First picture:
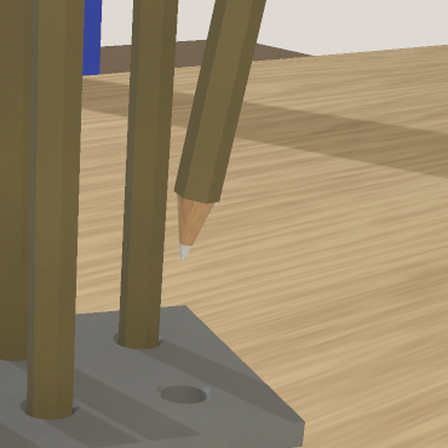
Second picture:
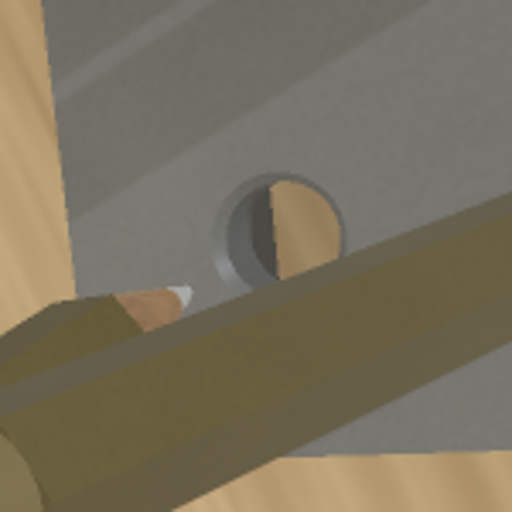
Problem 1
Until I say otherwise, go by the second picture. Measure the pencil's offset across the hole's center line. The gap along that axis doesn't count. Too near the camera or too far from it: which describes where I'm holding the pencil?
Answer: Too near the camera.
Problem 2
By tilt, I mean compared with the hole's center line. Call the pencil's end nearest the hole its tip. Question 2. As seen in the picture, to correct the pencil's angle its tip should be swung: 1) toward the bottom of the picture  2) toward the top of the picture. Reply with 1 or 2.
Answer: 1
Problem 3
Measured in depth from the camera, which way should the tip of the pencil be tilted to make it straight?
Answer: Away from the camera
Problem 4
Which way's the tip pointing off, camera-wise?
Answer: Toward the camera.
